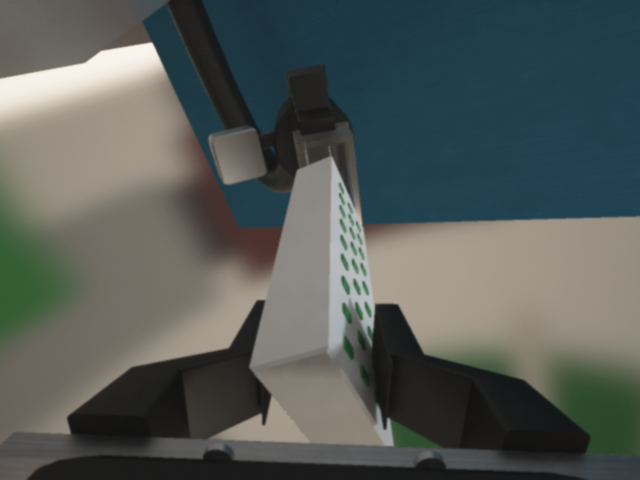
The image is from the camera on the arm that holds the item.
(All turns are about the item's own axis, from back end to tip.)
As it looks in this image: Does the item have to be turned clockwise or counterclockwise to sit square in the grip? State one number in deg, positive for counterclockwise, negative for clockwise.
-24
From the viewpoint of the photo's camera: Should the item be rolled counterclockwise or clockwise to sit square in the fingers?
Clockwise
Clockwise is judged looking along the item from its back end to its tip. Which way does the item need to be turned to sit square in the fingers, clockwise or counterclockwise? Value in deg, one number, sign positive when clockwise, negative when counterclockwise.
24
